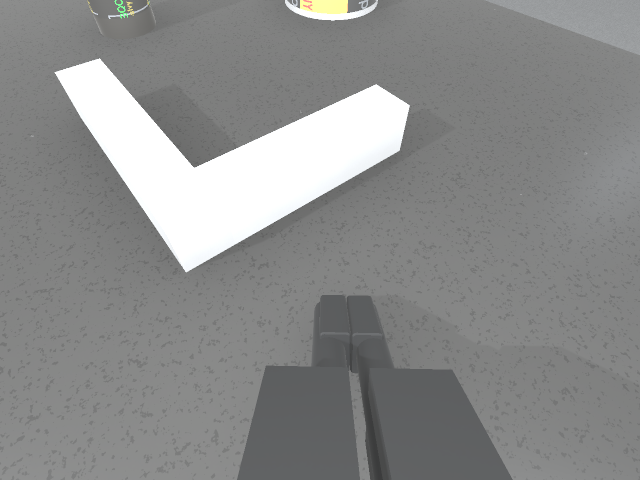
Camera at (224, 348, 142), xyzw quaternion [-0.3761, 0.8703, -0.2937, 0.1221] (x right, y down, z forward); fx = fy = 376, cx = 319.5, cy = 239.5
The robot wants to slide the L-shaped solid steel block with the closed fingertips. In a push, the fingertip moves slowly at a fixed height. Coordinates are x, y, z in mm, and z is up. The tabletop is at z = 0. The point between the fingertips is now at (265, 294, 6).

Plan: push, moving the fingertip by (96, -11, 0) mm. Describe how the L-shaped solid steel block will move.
It slides along with almost no turn.
